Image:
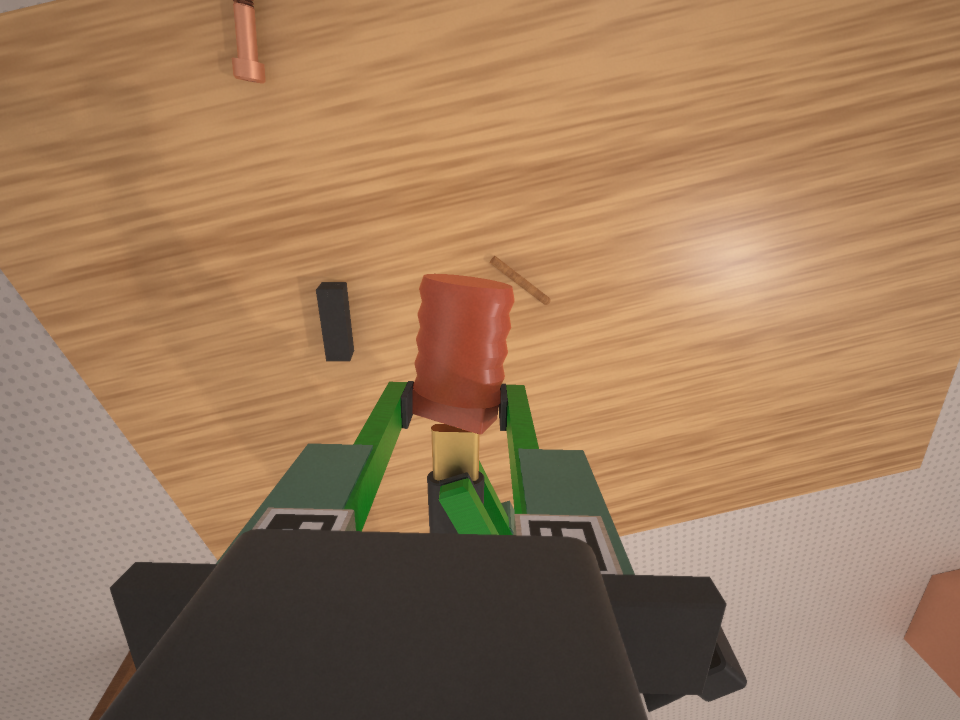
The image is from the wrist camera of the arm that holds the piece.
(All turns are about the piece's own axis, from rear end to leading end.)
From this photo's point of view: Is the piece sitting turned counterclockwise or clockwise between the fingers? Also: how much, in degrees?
23 deg clockwise
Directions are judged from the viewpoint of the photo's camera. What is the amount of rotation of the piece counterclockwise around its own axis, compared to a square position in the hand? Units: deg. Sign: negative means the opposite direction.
-23
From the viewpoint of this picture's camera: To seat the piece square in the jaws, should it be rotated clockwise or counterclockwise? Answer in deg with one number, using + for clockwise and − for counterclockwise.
-23
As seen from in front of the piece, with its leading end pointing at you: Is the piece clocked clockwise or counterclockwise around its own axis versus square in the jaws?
counterclockwise
